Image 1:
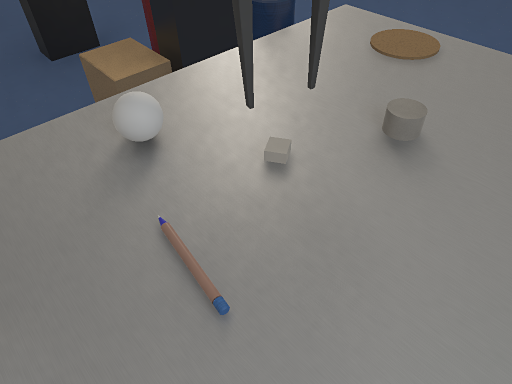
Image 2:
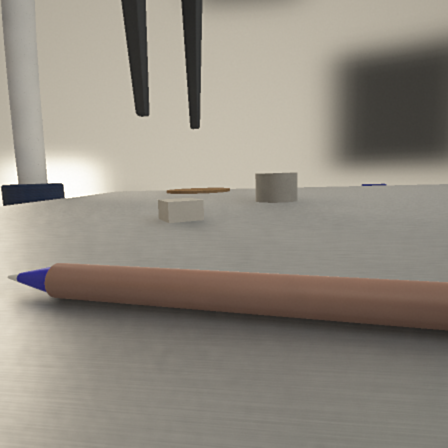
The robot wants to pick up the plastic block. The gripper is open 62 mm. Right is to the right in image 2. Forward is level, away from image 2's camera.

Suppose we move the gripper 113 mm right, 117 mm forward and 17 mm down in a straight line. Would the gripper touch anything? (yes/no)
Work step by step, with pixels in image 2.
Path of the gripper's tip: [172, 123] to [306, 154]
Height above the table: 61 mm to 44 mm
Nothing is in the way.
Answer: no
